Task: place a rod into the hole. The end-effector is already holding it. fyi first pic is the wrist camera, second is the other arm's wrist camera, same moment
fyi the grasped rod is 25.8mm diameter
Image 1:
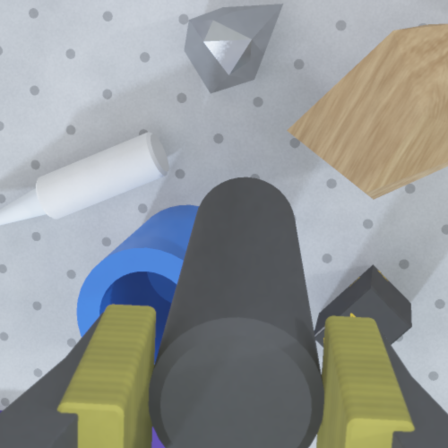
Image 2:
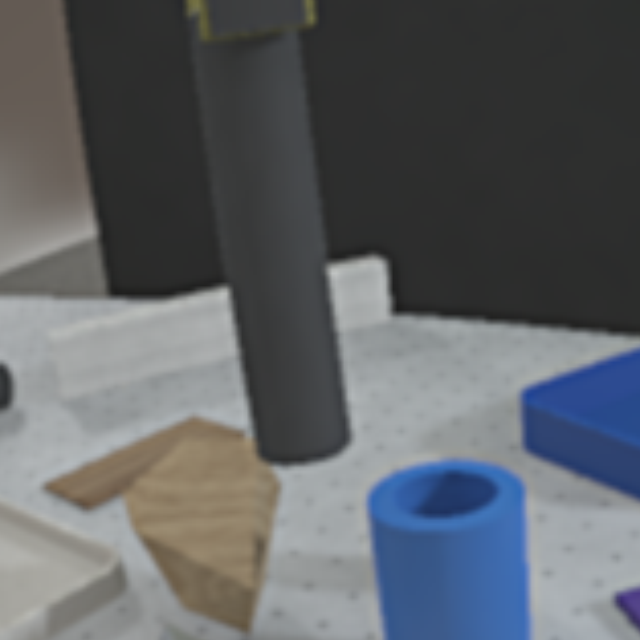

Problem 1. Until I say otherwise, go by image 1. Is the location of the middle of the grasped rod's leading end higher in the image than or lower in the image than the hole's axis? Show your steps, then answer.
Tip at [245, 225], hole at [146, 317]
Gap along the axis ≈ 6.0 mm
Pushed straight in, it lands at [248, 220]
Its miss has a component of 102.5 px up in the image
Scale that way ≈ 3.59 px/mm
Offset = 102.5 / 3.59 = 28.6 mm
Answer: higher
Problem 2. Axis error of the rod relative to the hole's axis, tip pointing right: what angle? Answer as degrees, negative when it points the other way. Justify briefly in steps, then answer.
Tip at [245, 225]
50 mm back along its center line: [242, 277]
If it were straight, that would be at [209, 276]
The difference has a component of 32.2 px right
At about 4.71 px/mm, that's 32.2 / 4.71 = 6.8 mm
Its tail end leans asin(6.8 / 50) = 8° that way, so its tip points left
Answer: -8
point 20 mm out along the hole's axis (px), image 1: [127, 341]
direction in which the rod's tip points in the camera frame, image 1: [0.03, -0.24, 0.97]
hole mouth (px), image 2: [445, 493]
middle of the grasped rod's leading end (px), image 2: [305, 453]
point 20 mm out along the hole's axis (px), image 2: [439, 419]
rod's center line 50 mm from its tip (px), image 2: [276, 266]
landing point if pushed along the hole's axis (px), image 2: [308, 474]
